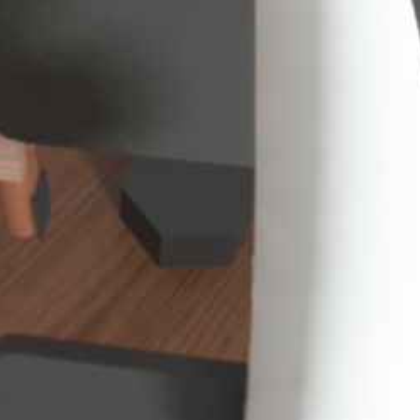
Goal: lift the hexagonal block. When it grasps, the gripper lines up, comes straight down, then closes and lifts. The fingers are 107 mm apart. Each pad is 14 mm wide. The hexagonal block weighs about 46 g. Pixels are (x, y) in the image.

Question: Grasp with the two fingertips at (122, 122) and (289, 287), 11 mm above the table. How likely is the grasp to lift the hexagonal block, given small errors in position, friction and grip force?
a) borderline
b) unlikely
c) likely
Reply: c
